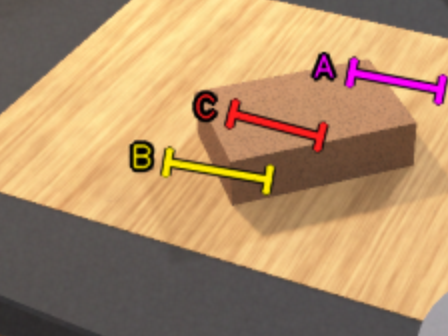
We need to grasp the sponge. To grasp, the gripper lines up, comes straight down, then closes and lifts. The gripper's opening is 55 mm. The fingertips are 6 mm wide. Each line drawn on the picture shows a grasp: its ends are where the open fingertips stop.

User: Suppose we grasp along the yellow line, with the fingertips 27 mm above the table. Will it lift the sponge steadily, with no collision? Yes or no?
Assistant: No
